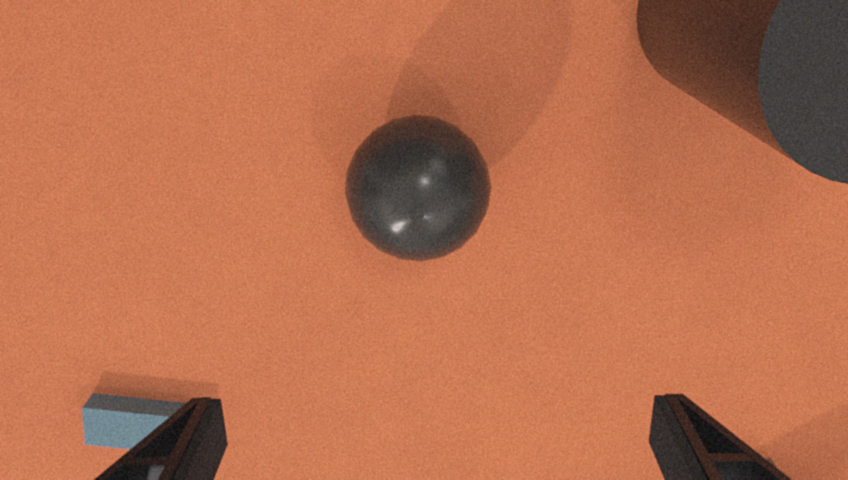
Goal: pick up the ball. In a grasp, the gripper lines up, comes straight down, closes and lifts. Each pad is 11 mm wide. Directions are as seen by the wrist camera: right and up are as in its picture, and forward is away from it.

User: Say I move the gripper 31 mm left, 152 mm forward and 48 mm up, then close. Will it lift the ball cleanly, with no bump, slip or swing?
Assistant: No

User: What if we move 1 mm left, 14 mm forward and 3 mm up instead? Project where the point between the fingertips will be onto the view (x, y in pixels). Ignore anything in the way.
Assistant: (432, 386)

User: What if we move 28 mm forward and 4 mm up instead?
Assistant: (434, 372)
